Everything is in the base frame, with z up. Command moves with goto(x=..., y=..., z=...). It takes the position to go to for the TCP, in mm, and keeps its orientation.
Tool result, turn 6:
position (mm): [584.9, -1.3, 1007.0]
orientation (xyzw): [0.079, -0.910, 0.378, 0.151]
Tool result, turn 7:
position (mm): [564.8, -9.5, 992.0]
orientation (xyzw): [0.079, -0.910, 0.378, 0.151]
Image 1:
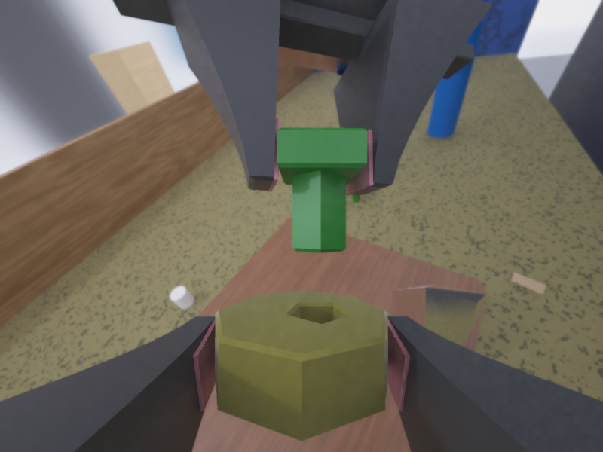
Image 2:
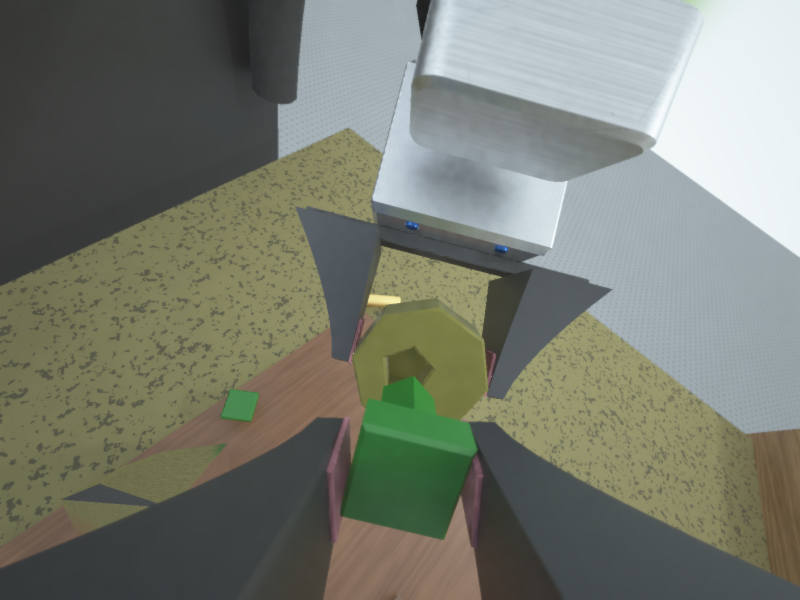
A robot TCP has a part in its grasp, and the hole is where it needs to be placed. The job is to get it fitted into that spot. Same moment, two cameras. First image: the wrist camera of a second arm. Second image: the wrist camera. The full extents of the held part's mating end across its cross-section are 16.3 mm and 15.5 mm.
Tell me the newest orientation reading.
[0.079, -0.910, 0.378, 0.151]

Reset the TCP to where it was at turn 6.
goto(x=584.9, y=-1.3, z=1007.0)
